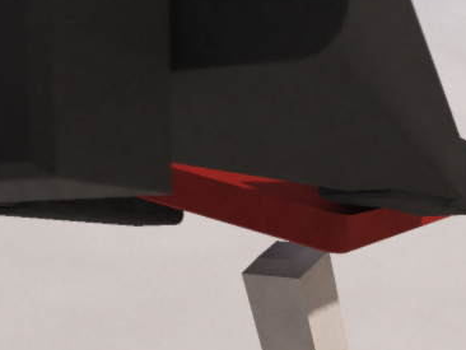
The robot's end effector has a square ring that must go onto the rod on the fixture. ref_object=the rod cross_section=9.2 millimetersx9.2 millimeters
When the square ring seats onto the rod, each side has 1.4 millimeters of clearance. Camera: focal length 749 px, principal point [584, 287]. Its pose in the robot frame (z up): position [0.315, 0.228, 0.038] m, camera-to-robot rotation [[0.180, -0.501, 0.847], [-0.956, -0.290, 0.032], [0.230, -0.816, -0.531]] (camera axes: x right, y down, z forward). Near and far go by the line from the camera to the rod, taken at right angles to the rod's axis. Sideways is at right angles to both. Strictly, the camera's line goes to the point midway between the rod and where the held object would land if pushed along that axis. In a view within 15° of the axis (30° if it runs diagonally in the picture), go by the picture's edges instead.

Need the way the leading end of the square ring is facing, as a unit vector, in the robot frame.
[-0.31, -0.03, -0.95]
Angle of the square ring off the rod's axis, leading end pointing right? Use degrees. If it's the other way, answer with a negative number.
-19
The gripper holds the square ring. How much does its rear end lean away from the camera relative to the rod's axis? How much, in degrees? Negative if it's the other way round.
9
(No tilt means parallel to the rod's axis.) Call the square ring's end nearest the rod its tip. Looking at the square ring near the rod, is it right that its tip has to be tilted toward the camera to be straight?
No
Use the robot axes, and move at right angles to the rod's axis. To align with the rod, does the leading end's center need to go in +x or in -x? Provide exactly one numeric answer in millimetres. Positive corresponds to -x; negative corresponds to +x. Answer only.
-1
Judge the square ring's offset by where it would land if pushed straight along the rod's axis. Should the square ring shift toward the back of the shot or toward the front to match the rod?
Toward the back
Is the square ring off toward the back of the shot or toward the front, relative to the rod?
Toward the front
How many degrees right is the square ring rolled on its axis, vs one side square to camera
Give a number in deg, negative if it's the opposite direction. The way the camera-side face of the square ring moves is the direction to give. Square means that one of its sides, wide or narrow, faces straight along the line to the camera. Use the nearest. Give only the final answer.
-30
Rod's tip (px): [284, 250]
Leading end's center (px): [271, 190]
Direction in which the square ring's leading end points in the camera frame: [-0.24, 0.94, 0.24]
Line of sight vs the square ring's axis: 78 degrees
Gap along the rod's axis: 10 mm
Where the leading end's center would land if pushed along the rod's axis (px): [286, 255]
